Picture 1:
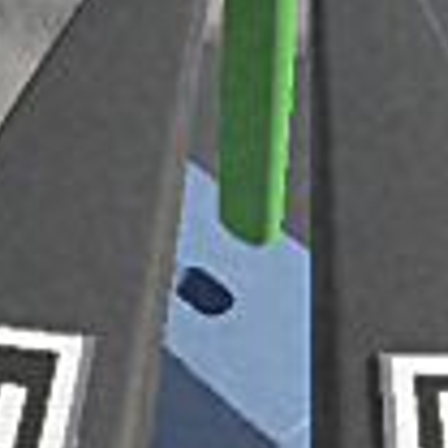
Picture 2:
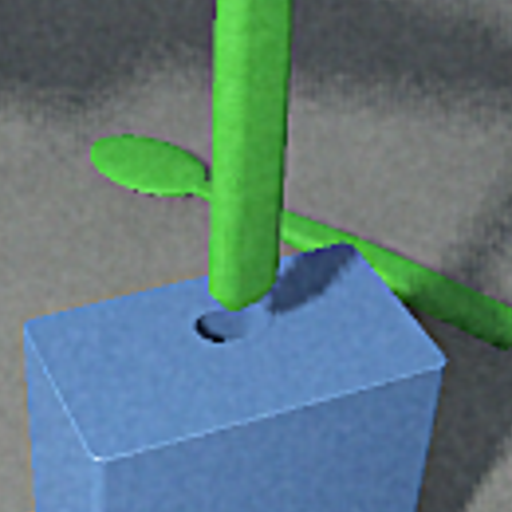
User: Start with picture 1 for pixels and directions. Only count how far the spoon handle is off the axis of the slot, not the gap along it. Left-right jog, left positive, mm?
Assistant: 9.4 mm
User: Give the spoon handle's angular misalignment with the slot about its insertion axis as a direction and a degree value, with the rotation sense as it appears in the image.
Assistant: anticlockwise 13 deg
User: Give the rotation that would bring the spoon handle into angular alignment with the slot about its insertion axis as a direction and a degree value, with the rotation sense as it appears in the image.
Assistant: clockwise 13 deg
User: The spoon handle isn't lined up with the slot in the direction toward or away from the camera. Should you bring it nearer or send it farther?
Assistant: Nearer
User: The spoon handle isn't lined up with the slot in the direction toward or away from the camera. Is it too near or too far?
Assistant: Too far
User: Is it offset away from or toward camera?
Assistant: Away
